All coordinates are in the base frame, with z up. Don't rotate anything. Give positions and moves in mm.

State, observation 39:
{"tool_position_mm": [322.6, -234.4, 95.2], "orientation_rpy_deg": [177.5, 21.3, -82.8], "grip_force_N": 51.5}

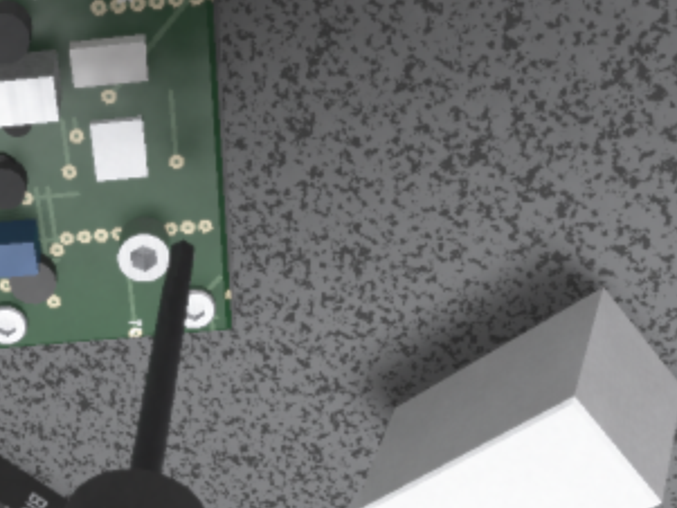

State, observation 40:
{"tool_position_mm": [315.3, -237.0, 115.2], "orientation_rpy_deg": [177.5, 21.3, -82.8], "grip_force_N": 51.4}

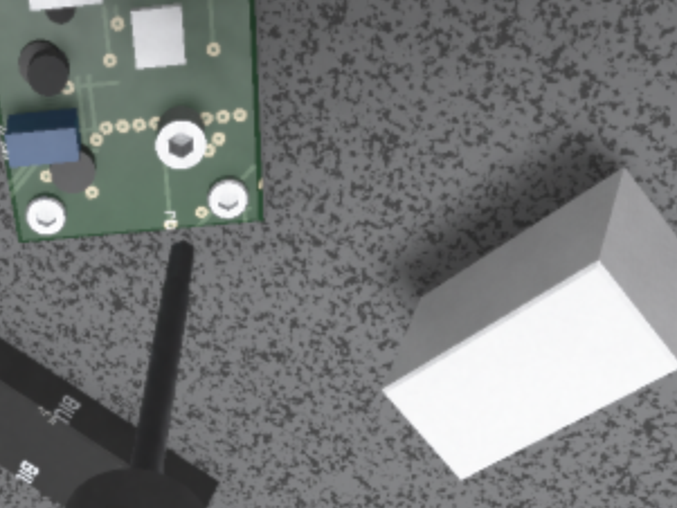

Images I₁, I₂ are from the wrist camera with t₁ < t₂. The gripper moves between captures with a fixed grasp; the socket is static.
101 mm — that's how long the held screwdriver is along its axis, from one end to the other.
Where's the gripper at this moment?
[315.3, -237.0, 115.2]
